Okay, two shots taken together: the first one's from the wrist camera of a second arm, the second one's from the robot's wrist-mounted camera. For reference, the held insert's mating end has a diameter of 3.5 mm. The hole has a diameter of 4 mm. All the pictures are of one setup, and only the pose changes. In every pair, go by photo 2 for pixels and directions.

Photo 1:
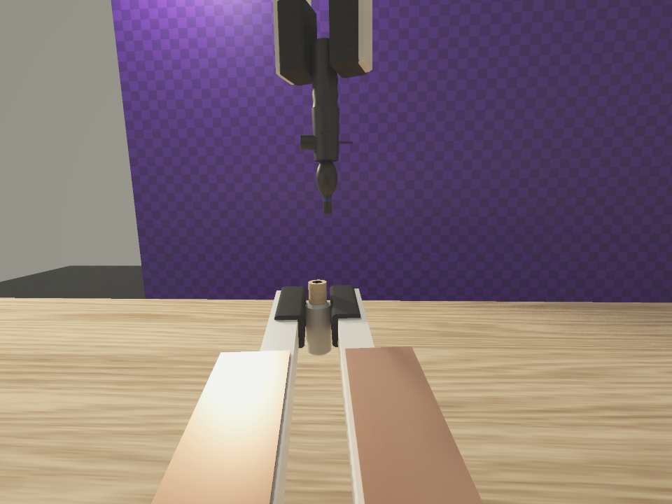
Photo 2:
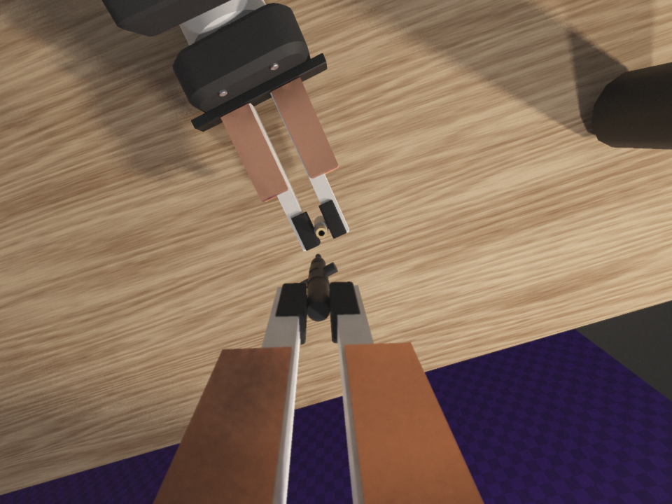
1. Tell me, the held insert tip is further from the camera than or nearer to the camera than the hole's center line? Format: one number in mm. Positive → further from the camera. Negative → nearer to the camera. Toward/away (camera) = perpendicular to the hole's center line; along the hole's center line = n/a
6.0
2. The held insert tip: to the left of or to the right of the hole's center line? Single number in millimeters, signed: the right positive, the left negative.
-2.3
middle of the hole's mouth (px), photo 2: (321, 233)
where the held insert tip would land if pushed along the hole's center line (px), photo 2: (318, 242)
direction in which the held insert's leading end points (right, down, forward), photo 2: [-0.05, -0.35, 0.94]

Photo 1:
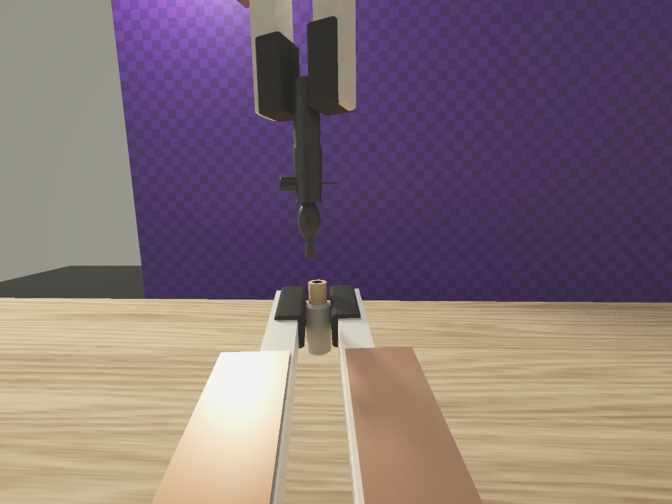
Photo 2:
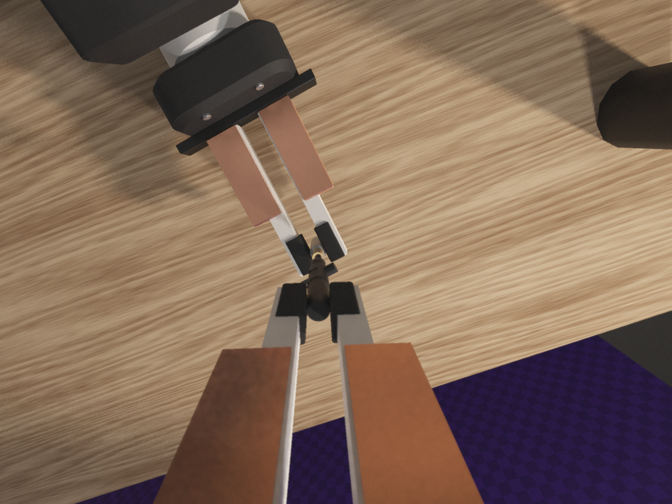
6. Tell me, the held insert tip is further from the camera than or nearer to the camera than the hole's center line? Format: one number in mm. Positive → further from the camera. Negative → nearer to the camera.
-5.0
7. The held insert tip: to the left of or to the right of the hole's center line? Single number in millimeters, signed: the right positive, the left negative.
0.1
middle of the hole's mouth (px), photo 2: (318, 257)
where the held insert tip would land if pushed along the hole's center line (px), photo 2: (318, 250)
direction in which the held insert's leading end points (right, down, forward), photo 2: [-0.05, -0.34, 0.94]
